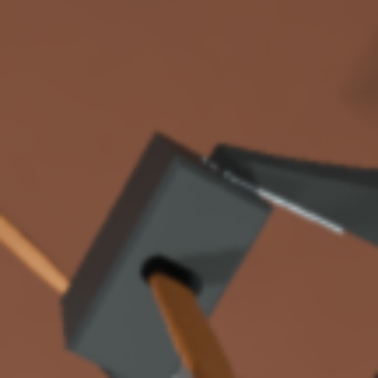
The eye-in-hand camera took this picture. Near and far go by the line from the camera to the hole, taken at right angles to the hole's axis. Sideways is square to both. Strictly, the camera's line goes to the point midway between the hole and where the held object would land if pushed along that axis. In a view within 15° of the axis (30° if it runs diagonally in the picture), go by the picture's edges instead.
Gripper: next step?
It's lined up and straight, so slide it straight in.
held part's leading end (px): (168, 283)
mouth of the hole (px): (171, 278)
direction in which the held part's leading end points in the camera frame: [-0.03, -0.25, 0.97]
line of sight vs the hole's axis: 17.5°
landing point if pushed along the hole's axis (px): (164, 274)
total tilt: 0.1°
